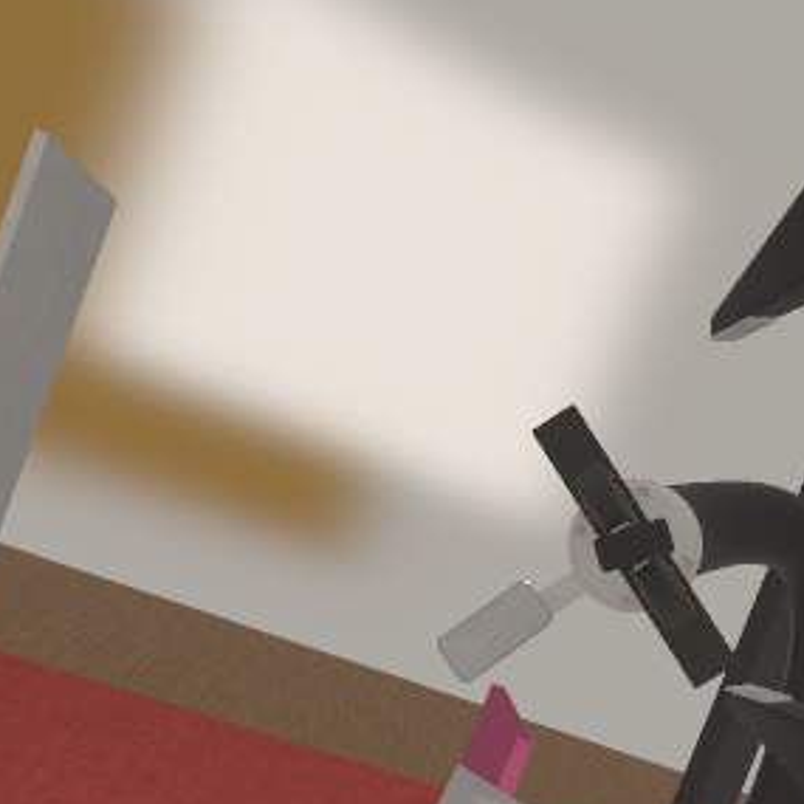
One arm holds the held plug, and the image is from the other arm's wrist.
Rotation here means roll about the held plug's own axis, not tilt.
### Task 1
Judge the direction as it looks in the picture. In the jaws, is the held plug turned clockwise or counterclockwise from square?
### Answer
Clockwise
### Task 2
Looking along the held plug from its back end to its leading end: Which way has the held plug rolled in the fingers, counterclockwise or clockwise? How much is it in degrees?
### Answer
15° counterclockwise
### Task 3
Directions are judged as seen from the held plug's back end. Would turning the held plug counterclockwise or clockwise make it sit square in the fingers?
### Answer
Clockwise
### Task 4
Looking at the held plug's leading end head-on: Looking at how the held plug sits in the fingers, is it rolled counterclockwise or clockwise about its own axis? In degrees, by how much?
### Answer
15° clockwise
